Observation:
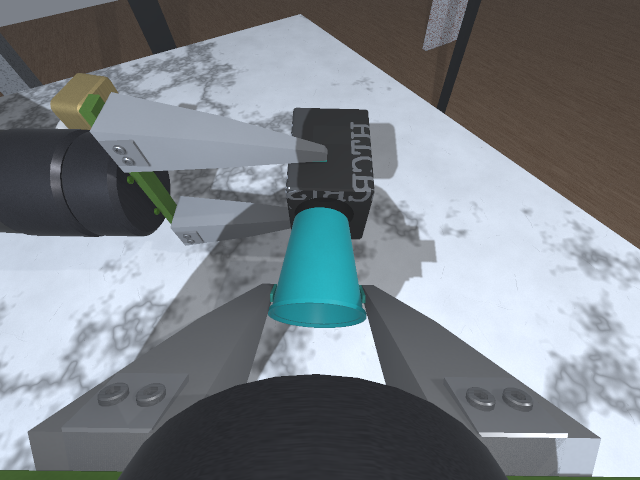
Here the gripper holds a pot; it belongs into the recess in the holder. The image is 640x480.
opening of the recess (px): (324, 215)
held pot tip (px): (321, 223)
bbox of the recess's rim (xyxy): [294, 197, 353, 230]
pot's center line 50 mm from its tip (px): (317, 301)
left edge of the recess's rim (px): (294, 214)
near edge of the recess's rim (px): (324, 197)
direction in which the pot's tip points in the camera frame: [0.04, -0.88, 0.48]
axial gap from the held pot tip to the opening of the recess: 5.3 mm
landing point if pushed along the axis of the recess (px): (321, 215)
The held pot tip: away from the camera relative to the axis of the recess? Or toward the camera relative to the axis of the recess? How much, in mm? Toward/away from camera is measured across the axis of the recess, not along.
away, 0.8 mm
